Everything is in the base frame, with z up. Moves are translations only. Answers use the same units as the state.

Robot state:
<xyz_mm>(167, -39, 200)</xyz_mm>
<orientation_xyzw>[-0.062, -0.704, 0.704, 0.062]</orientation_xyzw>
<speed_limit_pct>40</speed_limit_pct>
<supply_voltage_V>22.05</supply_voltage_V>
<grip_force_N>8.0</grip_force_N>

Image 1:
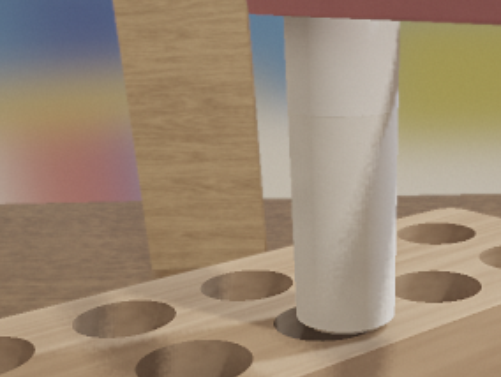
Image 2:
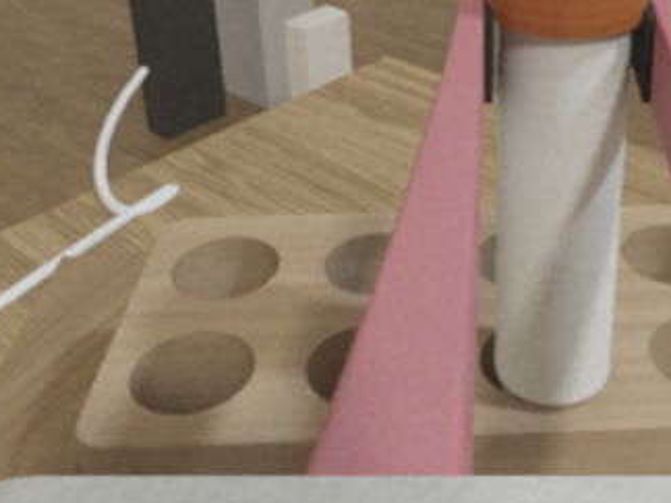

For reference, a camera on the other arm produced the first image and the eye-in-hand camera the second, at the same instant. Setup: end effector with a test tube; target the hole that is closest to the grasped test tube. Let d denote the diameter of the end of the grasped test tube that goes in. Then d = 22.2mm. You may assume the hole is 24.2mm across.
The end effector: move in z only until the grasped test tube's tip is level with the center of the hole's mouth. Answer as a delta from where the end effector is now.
(0, 0, -2)
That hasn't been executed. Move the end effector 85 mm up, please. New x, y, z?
(167, -39, 285)
